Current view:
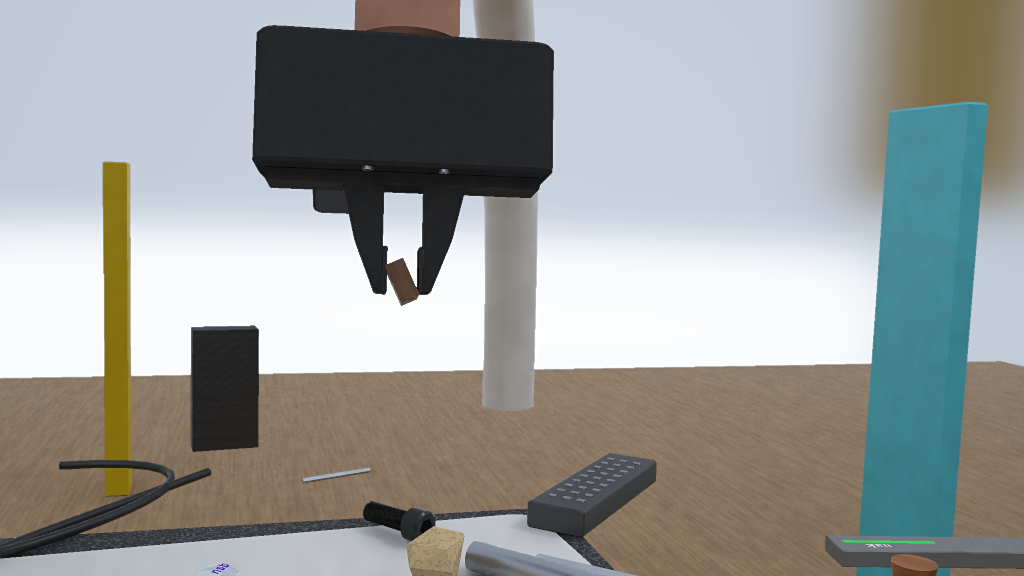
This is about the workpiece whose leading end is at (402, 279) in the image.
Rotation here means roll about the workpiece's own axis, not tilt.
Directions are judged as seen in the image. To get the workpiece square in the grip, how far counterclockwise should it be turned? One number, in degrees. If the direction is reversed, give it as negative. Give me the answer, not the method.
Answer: -25
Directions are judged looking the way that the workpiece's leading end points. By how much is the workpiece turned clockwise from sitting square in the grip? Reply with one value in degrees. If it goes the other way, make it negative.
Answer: 25
